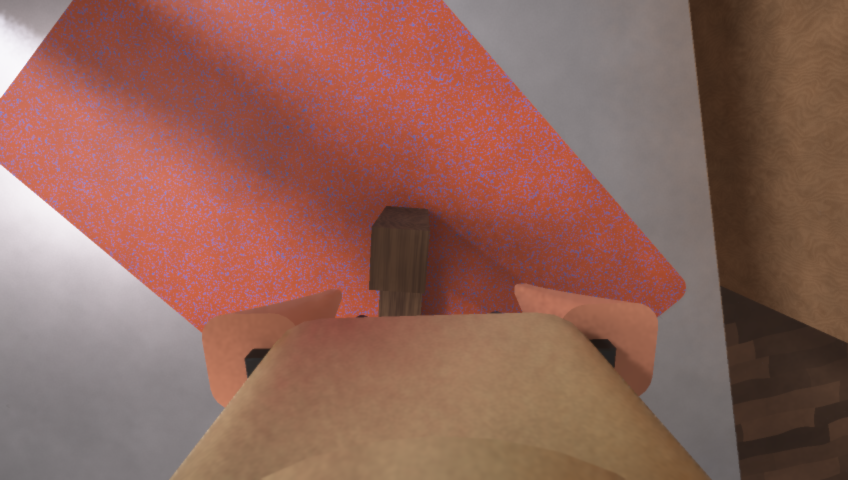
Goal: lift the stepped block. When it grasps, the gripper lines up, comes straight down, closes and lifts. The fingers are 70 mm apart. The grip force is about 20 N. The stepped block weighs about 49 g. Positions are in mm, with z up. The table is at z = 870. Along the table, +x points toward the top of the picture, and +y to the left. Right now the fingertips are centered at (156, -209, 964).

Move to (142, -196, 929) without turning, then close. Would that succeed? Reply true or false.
false
